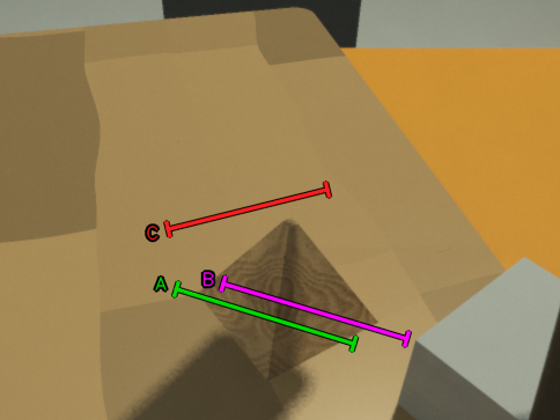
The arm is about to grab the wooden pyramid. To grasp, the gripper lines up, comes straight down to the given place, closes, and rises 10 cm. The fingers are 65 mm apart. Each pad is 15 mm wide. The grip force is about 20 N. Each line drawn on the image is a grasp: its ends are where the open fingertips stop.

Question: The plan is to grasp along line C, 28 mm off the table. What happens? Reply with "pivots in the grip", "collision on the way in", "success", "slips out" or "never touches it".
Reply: never touches it
